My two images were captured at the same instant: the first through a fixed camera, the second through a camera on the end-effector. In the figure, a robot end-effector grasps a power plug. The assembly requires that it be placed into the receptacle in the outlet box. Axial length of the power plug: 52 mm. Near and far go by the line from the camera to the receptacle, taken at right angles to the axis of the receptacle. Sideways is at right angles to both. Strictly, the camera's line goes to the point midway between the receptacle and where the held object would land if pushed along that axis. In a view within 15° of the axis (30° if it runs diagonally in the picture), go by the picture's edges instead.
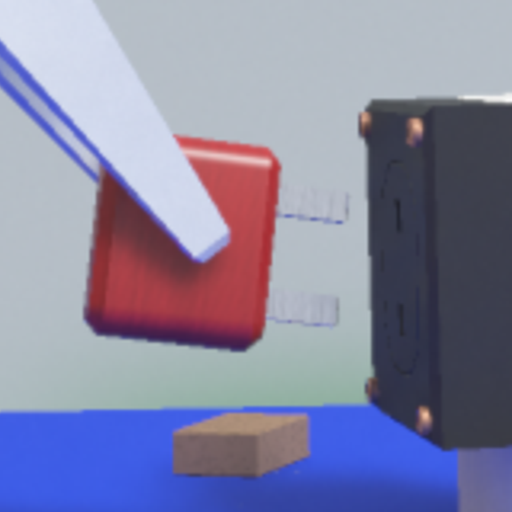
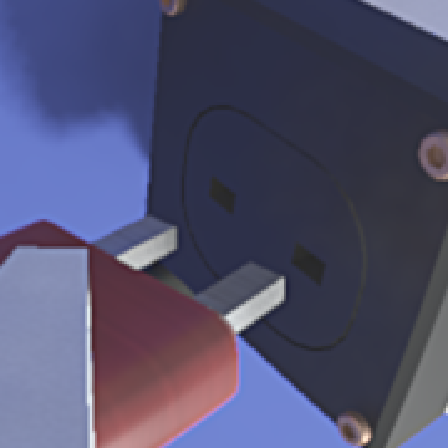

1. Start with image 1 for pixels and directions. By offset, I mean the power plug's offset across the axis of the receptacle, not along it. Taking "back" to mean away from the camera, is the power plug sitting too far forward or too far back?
too far back
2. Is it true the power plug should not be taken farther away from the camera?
Yes
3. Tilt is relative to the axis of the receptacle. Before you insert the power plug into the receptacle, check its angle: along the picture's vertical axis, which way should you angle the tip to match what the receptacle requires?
Up
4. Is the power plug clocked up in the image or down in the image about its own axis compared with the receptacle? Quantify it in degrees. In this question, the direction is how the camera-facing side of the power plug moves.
9.6° up
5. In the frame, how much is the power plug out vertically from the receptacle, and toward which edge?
2.2 mm, toward the top edge
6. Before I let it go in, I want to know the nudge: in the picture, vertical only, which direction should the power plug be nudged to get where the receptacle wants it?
Down
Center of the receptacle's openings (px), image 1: [399, 267]
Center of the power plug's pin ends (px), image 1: [341, 260]
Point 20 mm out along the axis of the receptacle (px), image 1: [306, 272]
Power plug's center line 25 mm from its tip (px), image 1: [224, 245]
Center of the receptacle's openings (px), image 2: [263, 228]
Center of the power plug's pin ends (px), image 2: [213, 254]
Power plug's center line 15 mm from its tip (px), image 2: [142, 294]
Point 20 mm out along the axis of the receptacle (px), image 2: [163, 267]
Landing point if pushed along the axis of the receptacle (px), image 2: [272, 230]
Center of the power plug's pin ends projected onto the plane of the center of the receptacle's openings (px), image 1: [398, 257]
